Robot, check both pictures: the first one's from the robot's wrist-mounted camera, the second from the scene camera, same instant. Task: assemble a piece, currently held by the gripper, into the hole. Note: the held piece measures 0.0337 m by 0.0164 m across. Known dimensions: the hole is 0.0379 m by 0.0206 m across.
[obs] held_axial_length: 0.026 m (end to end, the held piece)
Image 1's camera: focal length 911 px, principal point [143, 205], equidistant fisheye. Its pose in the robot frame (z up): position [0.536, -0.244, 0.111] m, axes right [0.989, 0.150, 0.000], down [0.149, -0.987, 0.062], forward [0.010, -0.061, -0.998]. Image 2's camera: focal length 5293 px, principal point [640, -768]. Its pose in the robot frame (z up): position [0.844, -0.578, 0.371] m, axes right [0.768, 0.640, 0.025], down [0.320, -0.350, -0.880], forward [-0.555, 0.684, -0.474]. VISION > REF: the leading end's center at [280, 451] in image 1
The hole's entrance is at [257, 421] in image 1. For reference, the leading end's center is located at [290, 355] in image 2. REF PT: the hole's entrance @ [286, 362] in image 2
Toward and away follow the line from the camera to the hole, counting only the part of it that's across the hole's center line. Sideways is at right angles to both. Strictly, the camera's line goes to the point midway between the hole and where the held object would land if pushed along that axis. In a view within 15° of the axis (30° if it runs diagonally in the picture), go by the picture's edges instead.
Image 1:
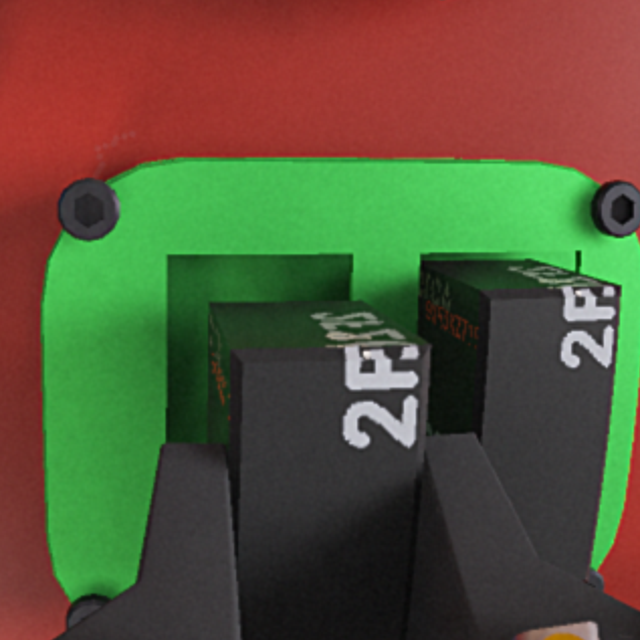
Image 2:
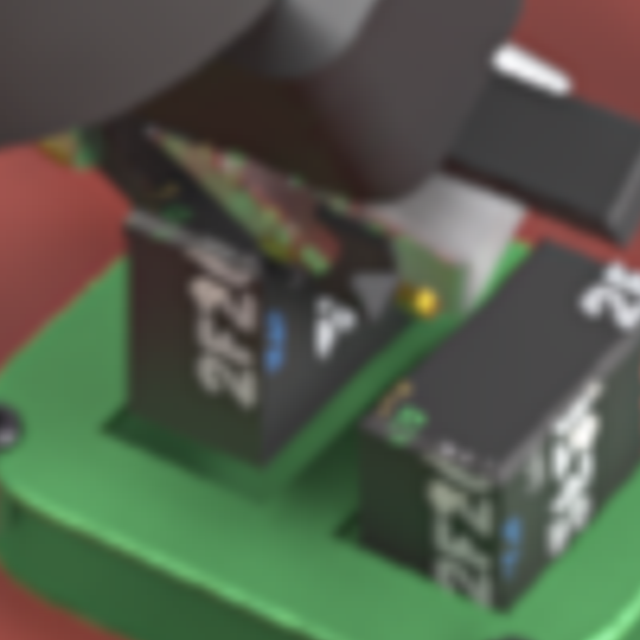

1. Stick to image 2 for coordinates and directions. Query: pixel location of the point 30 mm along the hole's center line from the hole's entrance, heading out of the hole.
[284, 127]
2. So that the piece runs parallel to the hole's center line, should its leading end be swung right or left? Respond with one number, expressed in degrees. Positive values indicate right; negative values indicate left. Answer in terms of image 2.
0.4
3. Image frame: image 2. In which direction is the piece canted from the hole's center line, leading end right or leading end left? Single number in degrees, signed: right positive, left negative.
-0.4
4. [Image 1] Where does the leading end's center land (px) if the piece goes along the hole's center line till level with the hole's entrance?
[276, 441]
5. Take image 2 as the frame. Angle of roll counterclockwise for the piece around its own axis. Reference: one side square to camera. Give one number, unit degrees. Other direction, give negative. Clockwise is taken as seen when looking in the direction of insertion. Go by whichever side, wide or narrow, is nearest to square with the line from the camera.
-34.5
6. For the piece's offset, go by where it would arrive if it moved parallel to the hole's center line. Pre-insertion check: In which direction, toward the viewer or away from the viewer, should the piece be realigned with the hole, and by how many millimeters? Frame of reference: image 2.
Away from the viewer, 3 mm
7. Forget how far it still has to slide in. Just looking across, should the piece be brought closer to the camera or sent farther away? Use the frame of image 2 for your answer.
farther away
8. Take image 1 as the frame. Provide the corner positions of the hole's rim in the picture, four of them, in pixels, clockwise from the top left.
[166, 254], [353, 253], [337, 568], [164, 573]
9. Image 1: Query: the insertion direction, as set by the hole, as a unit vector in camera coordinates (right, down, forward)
[0.00, -0.06, 1.00]
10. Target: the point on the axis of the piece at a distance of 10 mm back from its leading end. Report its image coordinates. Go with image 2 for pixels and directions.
[290, 276]
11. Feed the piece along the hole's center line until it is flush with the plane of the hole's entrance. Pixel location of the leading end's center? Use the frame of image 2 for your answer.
[290, 383]
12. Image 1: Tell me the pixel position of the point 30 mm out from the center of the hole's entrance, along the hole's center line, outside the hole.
[302, 527]
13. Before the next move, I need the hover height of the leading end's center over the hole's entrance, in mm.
4 mm
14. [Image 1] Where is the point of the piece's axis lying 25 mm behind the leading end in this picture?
[324, 543]
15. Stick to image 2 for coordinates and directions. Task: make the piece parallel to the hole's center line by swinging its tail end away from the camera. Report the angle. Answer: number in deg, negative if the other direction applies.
-0.5
